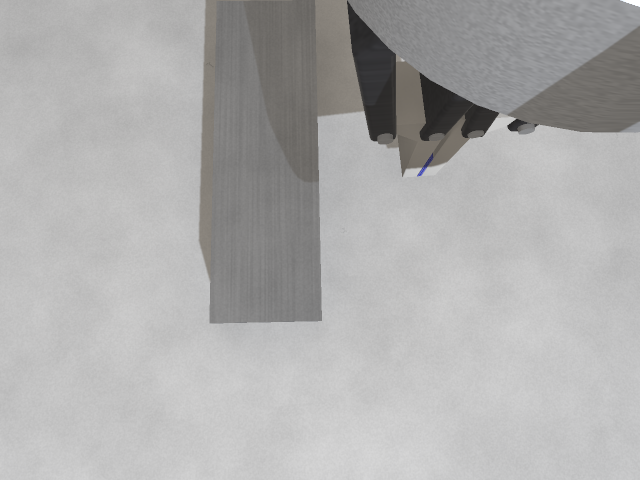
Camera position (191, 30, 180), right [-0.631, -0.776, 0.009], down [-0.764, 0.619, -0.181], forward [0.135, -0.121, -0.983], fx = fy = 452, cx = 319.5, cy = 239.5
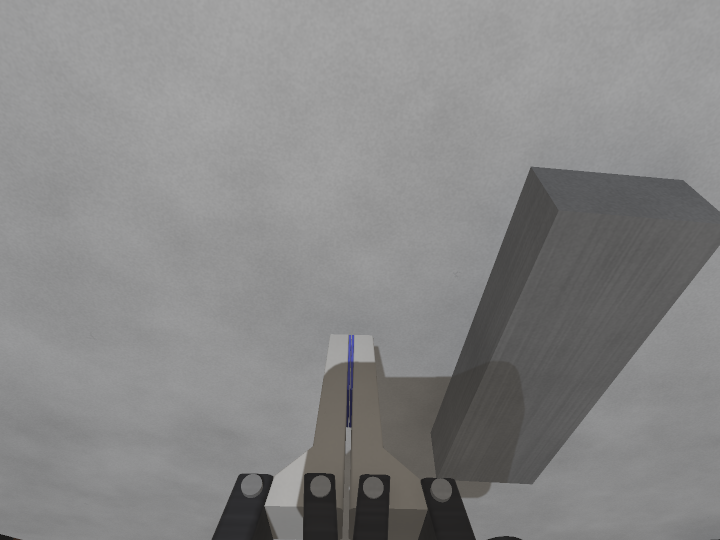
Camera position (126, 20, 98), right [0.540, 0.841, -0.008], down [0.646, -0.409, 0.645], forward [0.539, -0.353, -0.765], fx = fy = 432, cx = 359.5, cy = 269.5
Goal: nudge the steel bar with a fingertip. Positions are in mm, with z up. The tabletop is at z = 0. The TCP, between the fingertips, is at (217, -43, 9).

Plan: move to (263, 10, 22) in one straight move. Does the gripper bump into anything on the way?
Yes.
